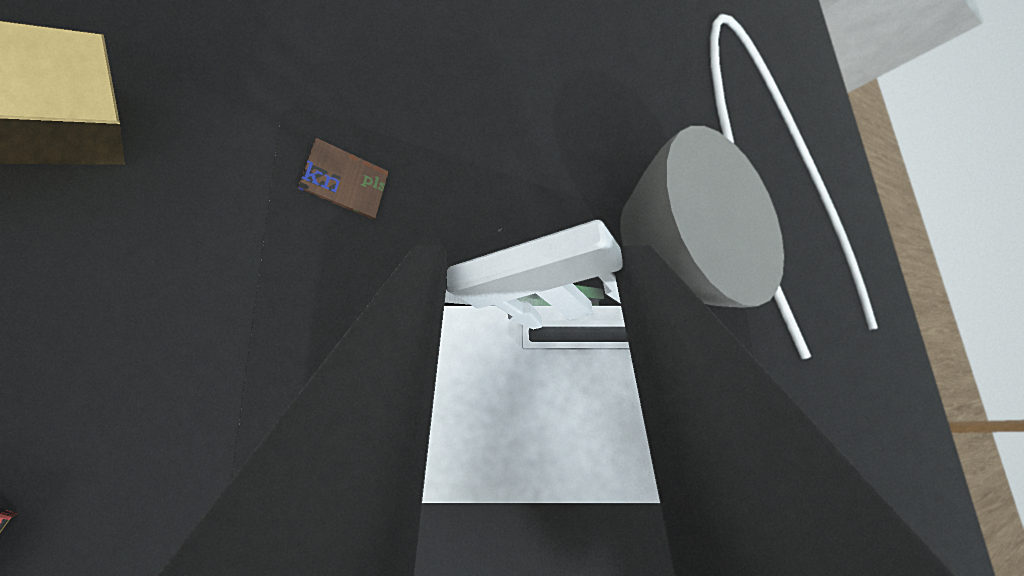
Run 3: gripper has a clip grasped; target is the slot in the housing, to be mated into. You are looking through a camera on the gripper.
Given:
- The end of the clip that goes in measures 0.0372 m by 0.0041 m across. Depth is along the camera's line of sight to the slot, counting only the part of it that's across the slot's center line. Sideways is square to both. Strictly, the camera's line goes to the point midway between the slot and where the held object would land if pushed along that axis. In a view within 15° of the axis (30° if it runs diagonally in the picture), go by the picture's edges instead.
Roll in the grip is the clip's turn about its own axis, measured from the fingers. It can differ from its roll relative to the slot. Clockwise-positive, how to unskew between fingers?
+5°
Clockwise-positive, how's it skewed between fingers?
-5°
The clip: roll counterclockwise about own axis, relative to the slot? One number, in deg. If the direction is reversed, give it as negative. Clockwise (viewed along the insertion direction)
6
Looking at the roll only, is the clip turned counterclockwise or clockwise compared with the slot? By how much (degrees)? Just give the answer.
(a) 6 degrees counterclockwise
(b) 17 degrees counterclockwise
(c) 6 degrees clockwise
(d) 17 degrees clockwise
a
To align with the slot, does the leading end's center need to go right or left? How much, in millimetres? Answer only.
right, 5.0 mm
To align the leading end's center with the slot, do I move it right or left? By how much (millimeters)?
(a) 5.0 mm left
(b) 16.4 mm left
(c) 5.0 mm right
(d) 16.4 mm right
c
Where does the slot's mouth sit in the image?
x=585, y=334
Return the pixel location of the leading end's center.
x=581, y=311
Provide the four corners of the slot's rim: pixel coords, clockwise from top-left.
x=528, y=326, x=641, y=326, x=643, y=341, x=528, y=341
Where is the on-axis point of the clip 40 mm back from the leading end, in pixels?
x=523, y=261
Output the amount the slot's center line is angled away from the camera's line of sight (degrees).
15 degrees
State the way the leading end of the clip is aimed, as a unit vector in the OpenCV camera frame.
[0.46, 0.34, 0.82]
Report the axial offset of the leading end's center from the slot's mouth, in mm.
18.7 mm
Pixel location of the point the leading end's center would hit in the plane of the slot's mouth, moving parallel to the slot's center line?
x=573, y=325
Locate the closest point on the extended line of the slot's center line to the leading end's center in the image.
x=595, y=320
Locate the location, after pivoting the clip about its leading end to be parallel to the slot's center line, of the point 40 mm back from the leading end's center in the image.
x=606, y=264
